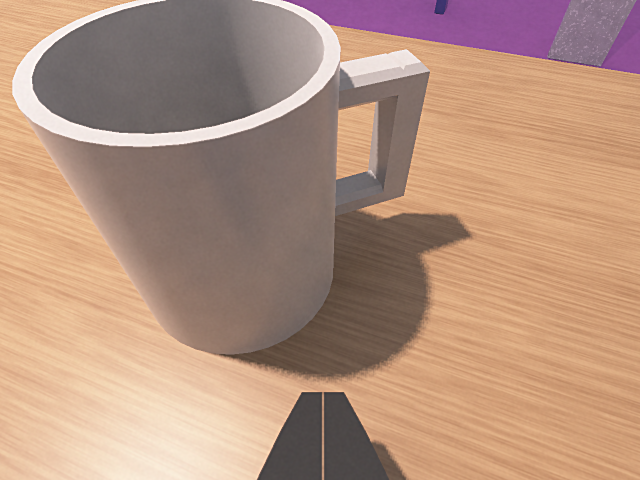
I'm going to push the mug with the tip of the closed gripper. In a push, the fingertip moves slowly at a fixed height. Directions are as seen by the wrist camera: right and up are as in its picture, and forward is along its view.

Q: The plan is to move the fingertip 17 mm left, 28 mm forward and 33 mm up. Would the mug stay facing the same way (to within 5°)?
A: Yes.

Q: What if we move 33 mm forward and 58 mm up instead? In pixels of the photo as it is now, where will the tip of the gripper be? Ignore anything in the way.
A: [322, 183]
